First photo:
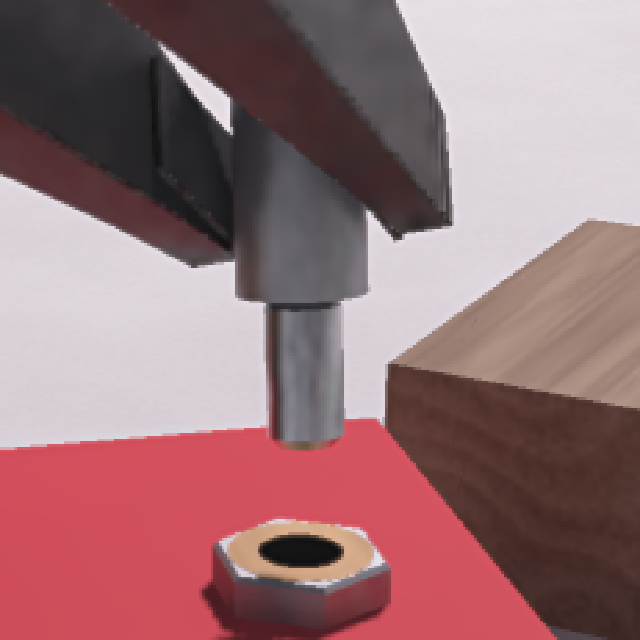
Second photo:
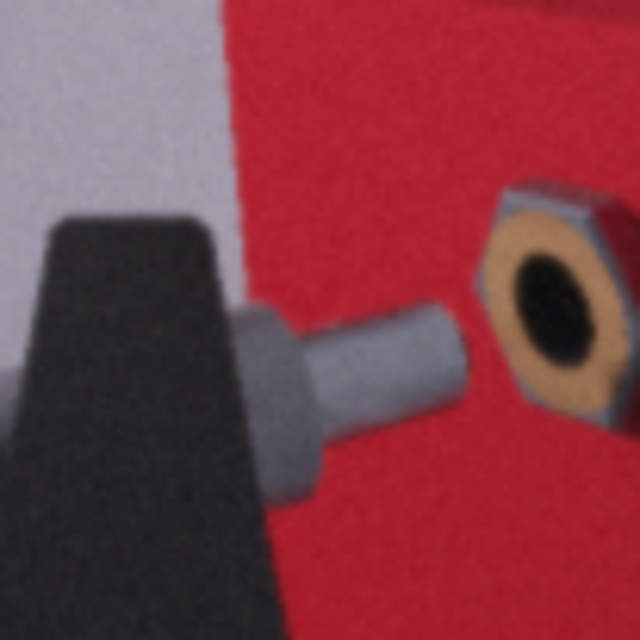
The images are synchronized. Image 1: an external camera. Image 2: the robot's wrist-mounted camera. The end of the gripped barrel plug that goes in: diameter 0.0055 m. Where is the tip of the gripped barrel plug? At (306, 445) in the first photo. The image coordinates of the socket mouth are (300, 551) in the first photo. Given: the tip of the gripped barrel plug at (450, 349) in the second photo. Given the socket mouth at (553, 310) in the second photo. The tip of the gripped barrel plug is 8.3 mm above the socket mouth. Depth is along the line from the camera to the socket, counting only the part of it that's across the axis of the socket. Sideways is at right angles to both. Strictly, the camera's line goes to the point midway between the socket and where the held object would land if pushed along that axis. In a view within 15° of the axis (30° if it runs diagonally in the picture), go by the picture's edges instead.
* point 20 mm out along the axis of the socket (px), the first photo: (307, 291)
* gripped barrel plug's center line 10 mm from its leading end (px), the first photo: (302, 307)
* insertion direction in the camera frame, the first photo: [0.03, 0.92, 0.40]
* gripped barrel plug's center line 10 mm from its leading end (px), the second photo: (292, 395)
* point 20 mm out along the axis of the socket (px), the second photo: (291, 422)
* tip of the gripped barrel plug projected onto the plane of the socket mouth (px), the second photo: (553, 306)
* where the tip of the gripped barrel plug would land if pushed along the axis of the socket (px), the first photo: (303, 551)

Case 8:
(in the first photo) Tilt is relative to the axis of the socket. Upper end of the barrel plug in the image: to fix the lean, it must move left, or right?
right

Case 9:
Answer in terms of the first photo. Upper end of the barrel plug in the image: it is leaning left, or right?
left

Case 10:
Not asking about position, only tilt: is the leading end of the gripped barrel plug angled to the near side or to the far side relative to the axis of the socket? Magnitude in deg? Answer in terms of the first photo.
11° to the near side

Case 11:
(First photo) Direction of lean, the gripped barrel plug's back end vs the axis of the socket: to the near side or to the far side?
far side
